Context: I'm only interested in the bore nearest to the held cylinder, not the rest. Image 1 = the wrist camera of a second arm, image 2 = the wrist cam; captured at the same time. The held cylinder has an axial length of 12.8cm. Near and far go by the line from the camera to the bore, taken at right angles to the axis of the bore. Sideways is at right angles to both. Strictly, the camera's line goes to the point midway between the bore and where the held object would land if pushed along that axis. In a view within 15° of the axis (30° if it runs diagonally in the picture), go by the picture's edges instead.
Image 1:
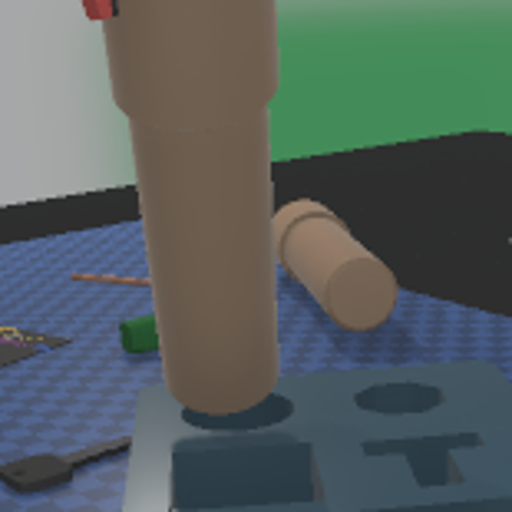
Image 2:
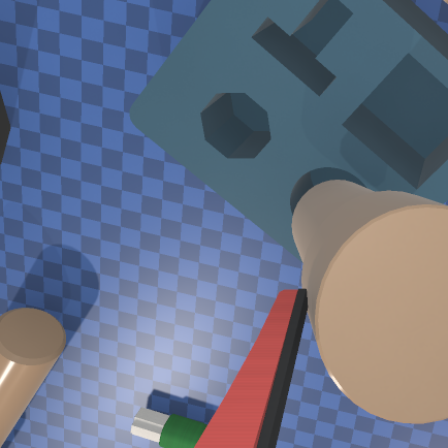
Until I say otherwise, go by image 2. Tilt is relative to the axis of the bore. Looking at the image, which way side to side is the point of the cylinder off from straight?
Left

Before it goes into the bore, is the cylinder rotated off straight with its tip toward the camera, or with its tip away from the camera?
It's rotated with its tip away from the camera.

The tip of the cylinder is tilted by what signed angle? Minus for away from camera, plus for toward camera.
-28°

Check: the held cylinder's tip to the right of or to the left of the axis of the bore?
Right

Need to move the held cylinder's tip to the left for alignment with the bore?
Yes
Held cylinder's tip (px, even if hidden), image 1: (221,375)
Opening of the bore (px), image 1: (237,410)
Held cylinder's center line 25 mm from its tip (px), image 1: (215,309)
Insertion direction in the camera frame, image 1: [0.07, 0.98, 0.21]
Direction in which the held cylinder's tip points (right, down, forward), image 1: [0.08, 0.75, 0.66]
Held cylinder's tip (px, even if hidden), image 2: (336,223)
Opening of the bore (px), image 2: (331,206)
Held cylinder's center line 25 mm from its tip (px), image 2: (345,233)
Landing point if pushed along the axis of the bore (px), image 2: (343,209)
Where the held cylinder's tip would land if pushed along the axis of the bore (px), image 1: (224,414)

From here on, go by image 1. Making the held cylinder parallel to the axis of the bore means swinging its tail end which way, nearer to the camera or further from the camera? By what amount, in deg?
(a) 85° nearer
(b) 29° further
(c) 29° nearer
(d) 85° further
b

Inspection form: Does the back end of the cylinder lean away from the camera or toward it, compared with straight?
The back end leans 29° toward the camera.
